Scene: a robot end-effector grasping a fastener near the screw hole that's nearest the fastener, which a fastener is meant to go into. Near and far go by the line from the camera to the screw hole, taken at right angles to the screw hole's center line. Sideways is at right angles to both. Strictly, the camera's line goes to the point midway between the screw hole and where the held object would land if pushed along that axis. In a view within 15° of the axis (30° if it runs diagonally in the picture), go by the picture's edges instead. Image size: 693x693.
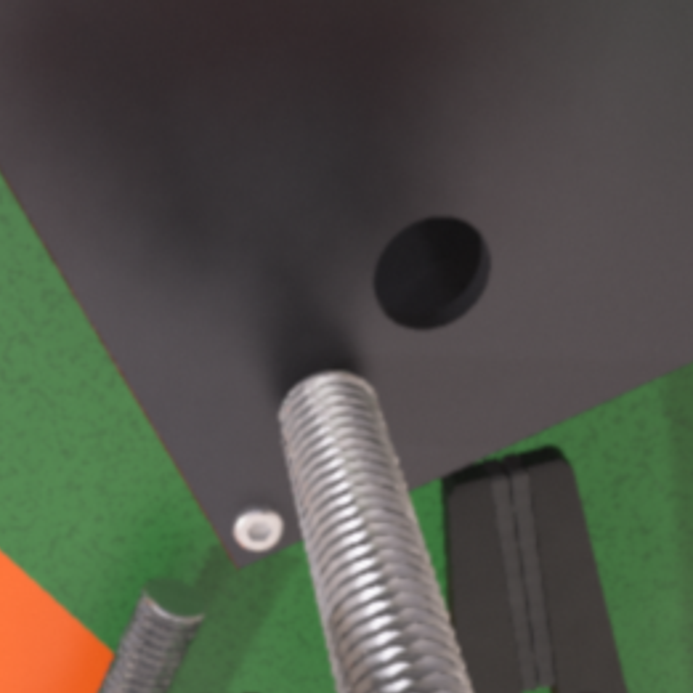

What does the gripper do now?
Swing the fastener's rear end 5° toward the viewer, pivoting on its leading end. Move the fastener 16 mm to the right and 9 mm toward the viewer. Then guide it straight in.
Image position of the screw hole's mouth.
[431, 274]
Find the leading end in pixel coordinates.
[327, 413]
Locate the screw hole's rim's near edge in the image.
[414, 222]
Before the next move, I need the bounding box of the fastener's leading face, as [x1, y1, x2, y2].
[279, 370, 376, 453]
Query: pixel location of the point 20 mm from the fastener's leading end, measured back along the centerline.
[355, 514]
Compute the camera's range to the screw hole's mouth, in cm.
15.7 cm
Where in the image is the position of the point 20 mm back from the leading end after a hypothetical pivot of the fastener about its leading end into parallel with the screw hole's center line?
[352, 502]
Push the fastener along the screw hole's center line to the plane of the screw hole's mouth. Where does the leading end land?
[324, 400]
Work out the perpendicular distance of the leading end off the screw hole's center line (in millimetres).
19
